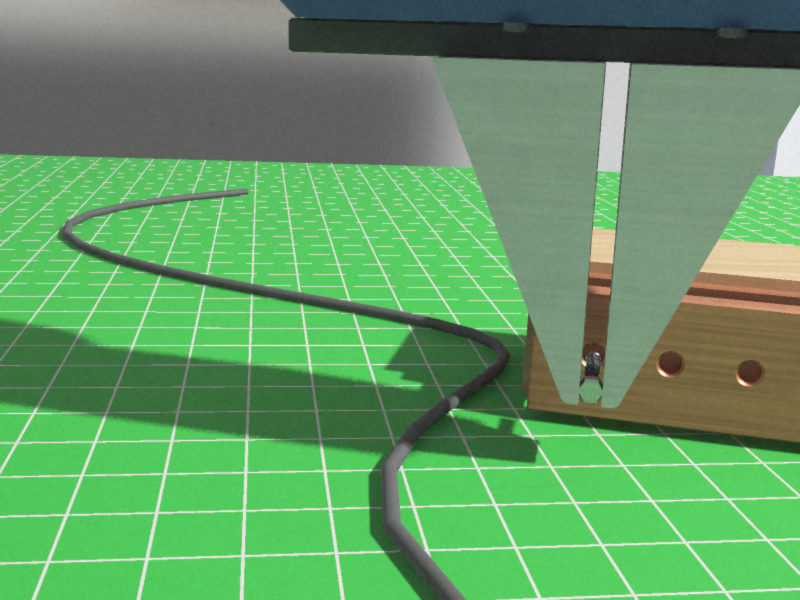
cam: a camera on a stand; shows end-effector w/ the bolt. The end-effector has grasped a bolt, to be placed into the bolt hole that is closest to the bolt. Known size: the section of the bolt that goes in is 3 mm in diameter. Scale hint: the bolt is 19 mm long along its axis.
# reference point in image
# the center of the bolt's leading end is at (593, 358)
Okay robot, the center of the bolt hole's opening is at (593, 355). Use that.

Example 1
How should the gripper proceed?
It's lined up and straight, so slide it straight in.
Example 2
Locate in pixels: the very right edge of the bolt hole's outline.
(604, 356)
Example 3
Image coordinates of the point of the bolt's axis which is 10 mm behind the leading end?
(592, 375)
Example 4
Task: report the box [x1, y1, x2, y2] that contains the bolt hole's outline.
[582, 345, 604, 366]
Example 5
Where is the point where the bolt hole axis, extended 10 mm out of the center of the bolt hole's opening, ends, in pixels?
(592, 371)
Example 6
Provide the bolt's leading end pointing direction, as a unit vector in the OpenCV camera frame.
[0.21, -0.26, 0.94]
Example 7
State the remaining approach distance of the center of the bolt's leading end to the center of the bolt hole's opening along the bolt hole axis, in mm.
2 mm
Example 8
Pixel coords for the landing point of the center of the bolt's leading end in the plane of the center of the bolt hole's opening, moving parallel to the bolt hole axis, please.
(593, 355)
